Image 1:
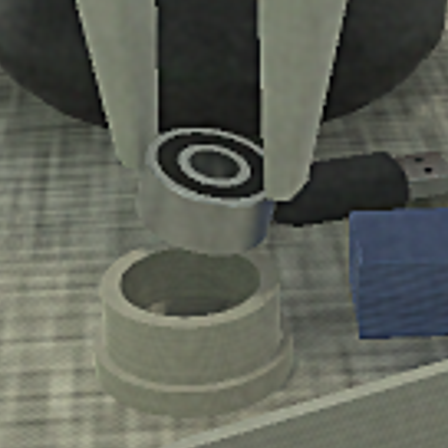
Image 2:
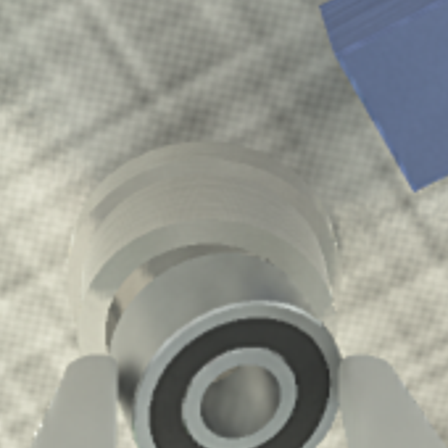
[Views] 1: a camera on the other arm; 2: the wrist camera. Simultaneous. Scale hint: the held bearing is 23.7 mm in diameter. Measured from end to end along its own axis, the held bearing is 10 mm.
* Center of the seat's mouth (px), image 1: [190, 280]
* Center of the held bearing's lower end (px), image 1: [202, 213]
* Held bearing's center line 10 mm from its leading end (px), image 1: [214, 166]
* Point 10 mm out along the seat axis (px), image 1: [187, 229]
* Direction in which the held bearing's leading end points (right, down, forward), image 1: [-0.21, 0.86, 0.47]
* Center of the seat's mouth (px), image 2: [207, 334]
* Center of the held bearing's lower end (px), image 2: [211, 347]
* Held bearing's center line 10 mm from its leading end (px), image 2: [240, 400]
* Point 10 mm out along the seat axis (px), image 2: [210, 384]
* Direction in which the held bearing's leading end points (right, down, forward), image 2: [-0.26, -0.30, 0.92]
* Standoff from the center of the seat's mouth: 10.6 mm
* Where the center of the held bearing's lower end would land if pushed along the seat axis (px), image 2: [207, 296]
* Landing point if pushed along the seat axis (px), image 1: [204, 267]

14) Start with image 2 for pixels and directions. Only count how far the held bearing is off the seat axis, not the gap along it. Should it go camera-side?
No.

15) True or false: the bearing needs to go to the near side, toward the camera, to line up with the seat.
False

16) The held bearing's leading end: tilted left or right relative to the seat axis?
Left

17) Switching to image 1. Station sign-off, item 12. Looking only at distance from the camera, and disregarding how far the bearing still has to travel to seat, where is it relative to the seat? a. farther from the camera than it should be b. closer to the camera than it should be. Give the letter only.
a

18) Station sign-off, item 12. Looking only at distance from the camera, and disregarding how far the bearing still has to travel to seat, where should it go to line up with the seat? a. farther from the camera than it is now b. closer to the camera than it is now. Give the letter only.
b
